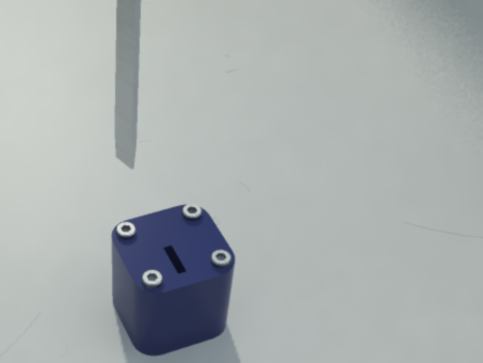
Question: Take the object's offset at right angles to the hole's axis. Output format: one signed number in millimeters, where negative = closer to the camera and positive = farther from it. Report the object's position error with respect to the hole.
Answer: 11.1
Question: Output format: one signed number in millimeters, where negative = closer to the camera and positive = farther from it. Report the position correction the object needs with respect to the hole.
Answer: -11.1
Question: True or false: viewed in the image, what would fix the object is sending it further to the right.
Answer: True
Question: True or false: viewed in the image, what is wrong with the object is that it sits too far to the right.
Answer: False
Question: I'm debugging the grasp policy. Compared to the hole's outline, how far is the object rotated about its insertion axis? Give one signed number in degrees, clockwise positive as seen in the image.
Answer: -7°
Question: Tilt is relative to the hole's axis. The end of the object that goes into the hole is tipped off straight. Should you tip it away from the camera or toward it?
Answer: away
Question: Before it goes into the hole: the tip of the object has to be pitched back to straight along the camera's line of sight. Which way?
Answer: Away from the lens
